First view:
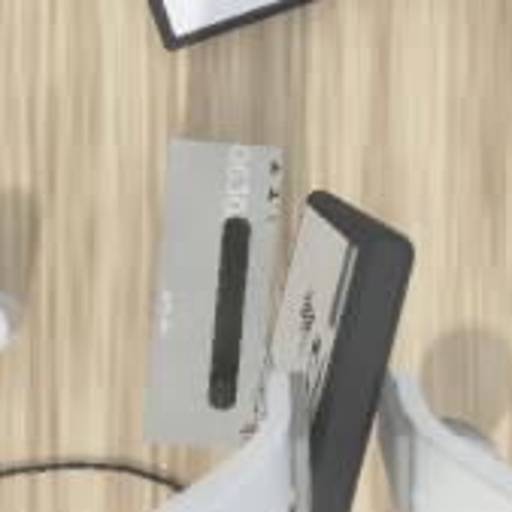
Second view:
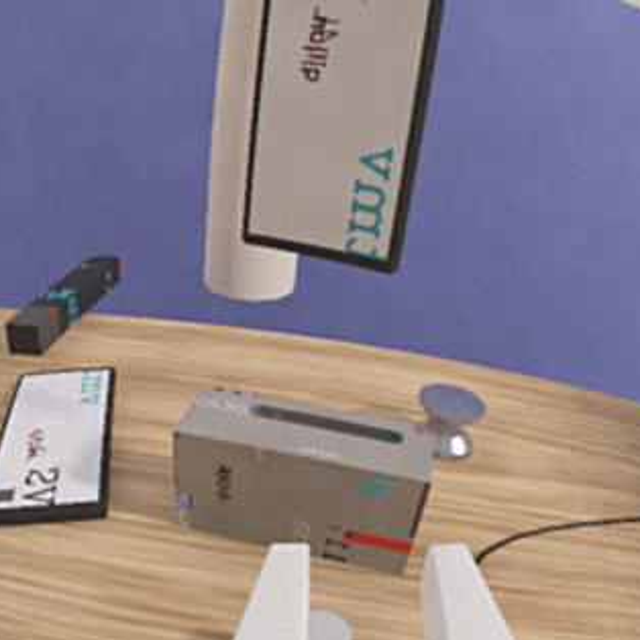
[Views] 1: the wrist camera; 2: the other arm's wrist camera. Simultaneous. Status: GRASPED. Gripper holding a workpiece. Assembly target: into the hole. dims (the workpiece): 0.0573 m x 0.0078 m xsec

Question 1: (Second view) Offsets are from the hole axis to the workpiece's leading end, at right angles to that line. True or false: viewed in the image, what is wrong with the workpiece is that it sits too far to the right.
False
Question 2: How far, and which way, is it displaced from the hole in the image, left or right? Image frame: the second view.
10.6 mm left
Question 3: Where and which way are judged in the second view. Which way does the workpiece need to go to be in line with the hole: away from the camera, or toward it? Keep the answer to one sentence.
It needs to go toward the camera.
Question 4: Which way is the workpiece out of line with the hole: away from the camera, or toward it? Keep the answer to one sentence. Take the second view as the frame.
It is out of line away from the camera.
